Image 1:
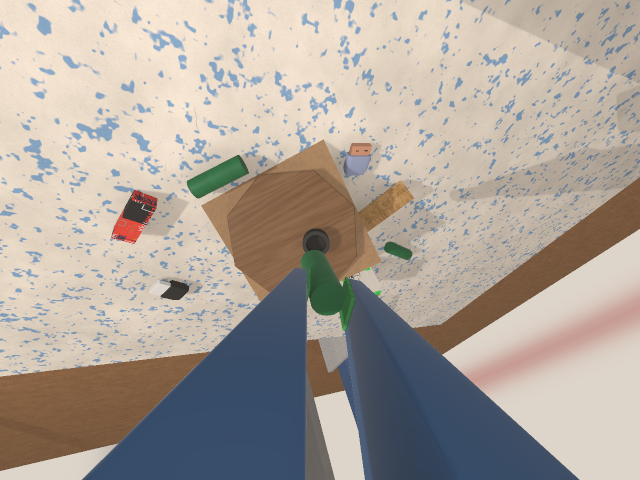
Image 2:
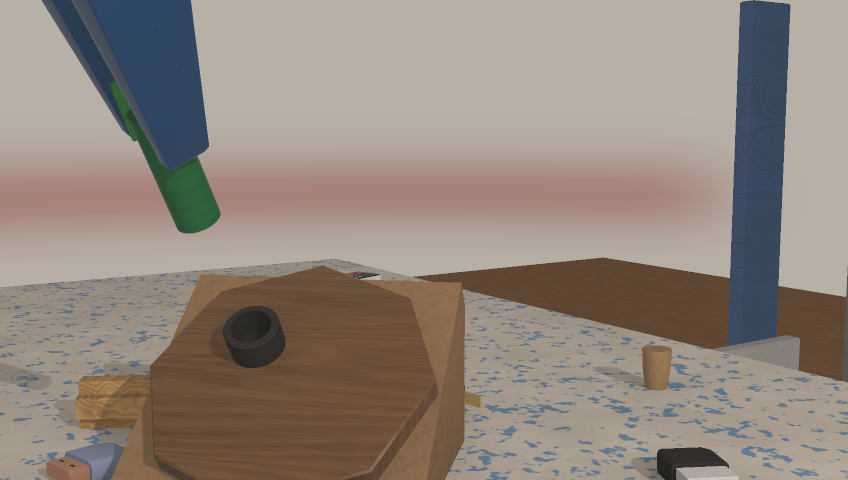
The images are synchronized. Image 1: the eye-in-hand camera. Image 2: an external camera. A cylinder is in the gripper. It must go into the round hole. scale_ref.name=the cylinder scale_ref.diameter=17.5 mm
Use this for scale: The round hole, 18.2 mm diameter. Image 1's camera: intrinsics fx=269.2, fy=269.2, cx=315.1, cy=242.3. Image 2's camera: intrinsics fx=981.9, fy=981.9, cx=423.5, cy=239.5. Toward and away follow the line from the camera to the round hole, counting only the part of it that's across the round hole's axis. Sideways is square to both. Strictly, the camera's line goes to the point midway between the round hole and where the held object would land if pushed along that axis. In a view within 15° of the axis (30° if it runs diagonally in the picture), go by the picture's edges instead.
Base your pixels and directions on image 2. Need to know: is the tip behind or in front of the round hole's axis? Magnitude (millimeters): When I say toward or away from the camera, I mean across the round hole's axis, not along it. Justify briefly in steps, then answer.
Image 2: tip at (198, 219), round hole at (250, 326)
Image 1: tip at (313, 262), round hole at (316, 244)
Let g be the gap along the axis, d the offset away from image 2's camera, and s the offset to the right in image 2
s ≈ -4.5 mm
In image 2 it looks 45.1 mm out along the axis: 0.7 g + 0.72 d + 0.01 s = 45.1
In image 1 it looks -1.9 mm across the axis (right is positive): 0.83 d - 0.55 s = -1.9
Solving: g = 69.9 mm, d = -5.3 mm
Answer: in front, 5.3 mm

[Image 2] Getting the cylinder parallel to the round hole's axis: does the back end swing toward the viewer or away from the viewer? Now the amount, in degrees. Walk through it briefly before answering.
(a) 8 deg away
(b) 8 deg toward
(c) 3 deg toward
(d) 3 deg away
If it were straight, the cylinder would be seen about 51° from end-on
It's seen about 59° from end-on
Its back end leans 59 - 51 = 8° away from the viewer, so its tip points toward the viewer
Answer: b

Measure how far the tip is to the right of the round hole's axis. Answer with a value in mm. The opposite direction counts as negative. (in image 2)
-4.5

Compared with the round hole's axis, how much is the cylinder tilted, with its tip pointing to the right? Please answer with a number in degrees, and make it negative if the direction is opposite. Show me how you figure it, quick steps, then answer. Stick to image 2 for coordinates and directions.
Tip at (198, 219)
20 mm back along its center line: (180, 176)
If it were straight, that would be at (183, 179)
The difference has a component of 2.0 px to the left
At about 2.77 px/mm, that's 2.0 / 2.77 = 0.7 mm
Its back end leans asin(0.7 / 20) = 2° that way, so its tip points to the right
Answer: 2
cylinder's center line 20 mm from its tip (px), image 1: (318, 274)
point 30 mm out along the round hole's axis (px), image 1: (316, 254)
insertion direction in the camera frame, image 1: [-0.01, -0.25, 0.97]
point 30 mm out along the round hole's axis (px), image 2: (233, 278)
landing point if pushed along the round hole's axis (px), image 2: (243, 338)
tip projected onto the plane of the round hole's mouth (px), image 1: (313, 237)

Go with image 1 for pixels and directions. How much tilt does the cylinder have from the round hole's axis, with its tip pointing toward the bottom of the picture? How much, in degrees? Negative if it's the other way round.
-3

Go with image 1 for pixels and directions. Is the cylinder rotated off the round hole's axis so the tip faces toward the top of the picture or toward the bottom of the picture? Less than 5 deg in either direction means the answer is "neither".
neither
